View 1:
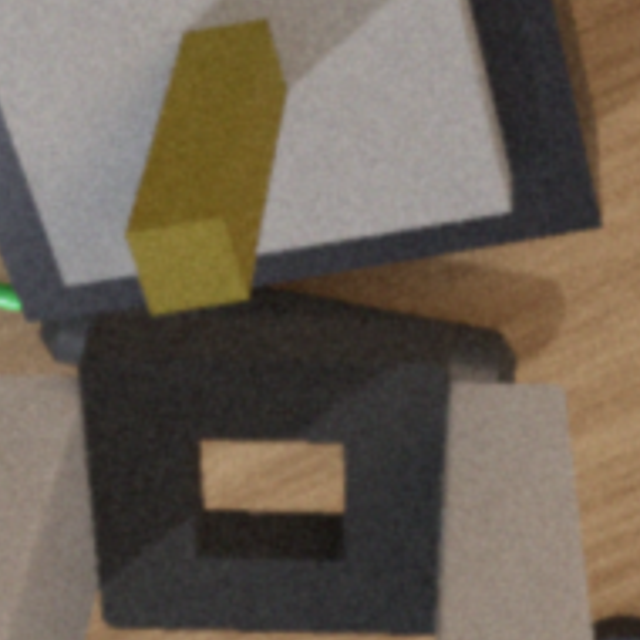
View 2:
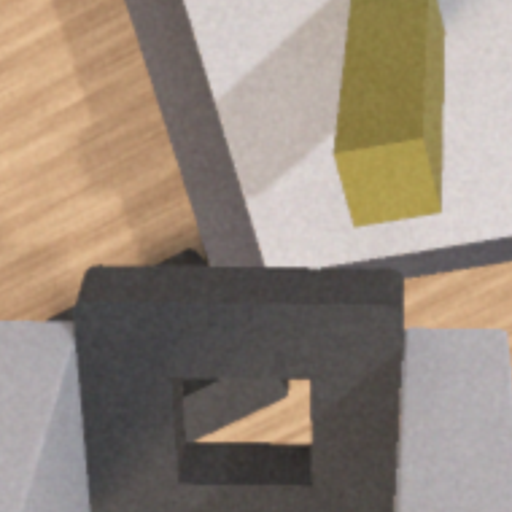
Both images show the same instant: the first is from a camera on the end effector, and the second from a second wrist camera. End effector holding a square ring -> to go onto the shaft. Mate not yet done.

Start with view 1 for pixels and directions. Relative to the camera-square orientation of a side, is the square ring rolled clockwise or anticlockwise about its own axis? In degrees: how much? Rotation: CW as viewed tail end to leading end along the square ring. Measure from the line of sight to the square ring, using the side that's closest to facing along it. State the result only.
9° anticlockwise
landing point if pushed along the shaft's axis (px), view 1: (308, 244)
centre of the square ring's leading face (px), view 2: (248, 390)

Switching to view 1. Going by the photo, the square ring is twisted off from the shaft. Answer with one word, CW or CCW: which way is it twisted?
CW
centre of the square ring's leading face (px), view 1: (275, 453)
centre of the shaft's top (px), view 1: (186, 266)

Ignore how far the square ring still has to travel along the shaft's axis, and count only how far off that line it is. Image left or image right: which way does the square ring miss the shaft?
Image right
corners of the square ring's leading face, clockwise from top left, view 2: (83, 261), (404, 265), (403, 511), (103, 507)
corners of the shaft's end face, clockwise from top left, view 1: (123, 234), (222, 217), (248, 299), (151, 314)

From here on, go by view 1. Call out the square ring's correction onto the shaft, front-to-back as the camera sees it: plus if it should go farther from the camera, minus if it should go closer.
+4 mm

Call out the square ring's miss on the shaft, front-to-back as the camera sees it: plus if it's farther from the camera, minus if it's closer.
-4 mm
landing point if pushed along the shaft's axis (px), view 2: (277, 204)
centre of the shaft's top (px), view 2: (387, 183)
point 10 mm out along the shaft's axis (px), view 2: (382, 262)
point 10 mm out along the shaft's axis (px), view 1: (164, 357)

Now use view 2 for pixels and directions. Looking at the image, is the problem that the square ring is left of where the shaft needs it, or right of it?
It's left of it.

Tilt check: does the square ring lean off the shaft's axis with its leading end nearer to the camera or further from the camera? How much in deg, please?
1° further

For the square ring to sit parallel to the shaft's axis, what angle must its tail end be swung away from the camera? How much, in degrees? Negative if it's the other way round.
1

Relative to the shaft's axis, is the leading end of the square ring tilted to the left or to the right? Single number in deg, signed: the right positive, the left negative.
0
